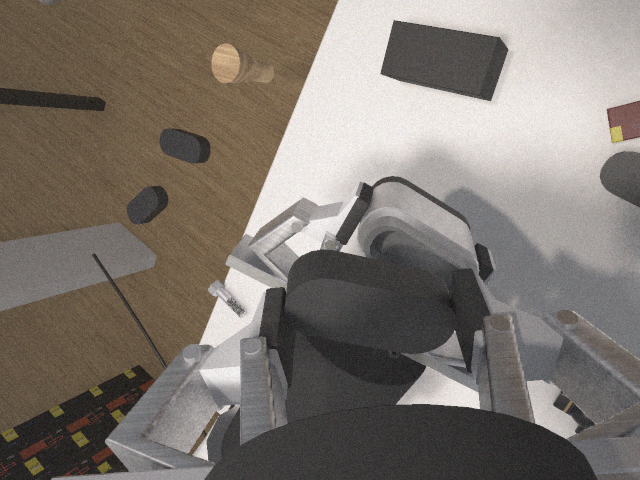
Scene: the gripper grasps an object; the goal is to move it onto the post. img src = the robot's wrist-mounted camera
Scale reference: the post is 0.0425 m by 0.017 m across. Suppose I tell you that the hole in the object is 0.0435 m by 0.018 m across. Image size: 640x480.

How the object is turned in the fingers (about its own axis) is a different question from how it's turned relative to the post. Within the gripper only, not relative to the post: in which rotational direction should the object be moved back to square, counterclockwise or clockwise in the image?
Counterclockwise
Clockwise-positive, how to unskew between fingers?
-23°
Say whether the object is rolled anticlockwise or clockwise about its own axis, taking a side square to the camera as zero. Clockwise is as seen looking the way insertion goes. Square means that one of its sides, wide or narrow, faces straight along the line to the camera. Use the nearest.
Clockwise
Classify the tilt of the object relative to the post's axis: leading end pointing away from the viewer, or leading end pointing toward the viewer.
Toward
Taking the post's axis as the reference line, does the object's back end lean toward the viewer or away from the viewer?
Away
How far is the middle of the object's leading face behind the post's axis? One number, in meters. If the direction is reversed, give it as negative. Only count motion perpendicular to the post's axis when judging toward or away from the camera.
-0.0082
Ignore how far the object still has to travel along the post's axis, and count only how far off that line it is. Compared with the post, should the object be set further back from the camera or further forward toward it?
Further back
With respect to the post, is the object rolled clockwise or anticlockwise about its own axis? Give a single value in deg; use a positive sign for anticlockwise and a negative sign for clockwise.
13
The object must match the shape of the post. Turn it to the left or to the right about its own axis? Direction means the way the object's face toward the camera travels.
Right
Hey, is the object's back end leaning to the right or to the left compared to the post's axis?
Right
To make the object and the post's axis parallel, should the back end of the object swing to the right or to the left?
Left
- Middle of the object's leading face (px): (368, 288)
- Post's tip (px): (417, 266)
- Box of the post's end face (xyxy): [363, 226, 472, 303]
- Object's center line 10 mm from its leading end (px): (371, 313)
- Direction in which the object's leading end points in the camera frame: [0.00, -0.60, 0.80]
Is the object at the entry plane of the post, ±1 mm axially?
No
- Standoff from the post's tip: 0.0297 m
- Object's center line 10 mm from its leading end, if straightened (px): (364, 308)
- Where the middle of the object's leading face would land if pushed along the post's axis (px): (376, 242)
